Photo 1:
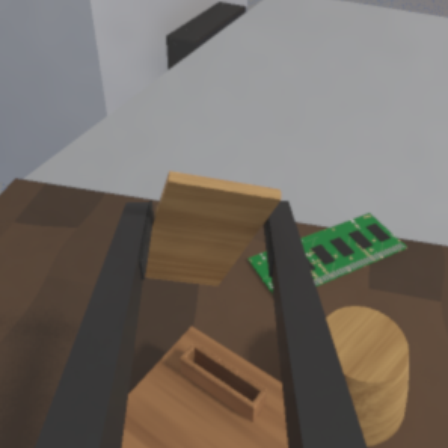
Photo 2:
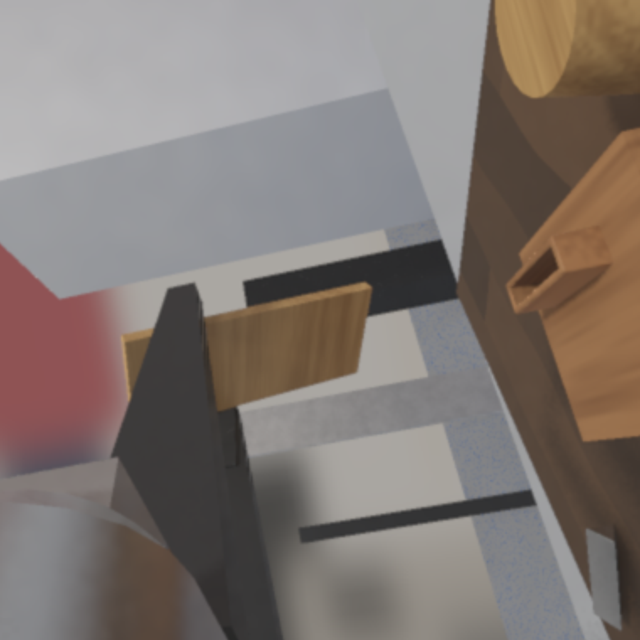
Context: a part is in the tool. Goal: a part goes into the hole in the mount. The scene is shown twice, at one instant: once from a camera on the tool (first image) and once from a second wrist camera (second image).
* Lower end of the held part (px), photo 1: (177, 277)
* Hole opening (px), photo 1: (222, 373)
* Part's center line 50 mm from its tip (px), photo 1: (210, 216)
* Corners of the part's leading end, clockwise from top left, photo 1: (136, 268), (218, 278), (217, 286), (135, 276)
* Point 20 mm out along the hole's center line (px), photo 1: (222, 342)
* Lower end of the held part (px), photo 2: (361, 329)
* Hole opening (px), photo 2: (530, 279)
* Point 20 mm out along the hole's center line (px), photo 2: (448, 295)
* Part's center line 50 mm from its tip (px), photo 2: (196, 370)
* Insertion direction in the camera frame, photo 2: [0.97, -0.20, -0.10]
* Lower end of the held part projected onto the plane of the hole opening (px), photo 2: (507, 300)
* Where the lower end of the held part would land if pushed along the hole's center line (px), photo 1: (182, 345)
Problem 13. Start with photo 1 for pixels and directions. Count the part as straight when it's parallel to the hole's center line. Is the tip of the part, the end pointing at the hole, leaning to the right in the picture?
No
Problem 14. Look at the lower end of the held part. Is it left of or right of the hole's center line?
Left
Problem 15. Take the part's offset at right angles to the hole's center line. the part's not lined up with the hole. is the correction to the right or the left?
to the right
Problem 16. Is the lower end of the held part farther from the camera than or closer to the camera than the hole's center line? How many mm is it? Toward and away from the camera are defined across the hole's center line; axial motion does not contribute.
Farther, 13.5 mm
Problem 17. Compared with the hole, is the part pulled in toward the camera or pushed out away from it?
Pushed out
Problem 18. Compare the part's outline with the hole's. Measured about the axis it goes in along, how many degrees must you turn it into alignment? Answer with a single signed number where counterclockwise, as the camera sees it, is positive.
-37 degrees
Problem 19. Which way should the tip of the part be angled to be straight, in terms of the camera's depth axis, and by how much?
Toward the camera, 22°
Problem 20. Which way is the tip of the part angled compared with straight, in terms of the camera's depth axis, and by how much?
Away from the camera, 22°
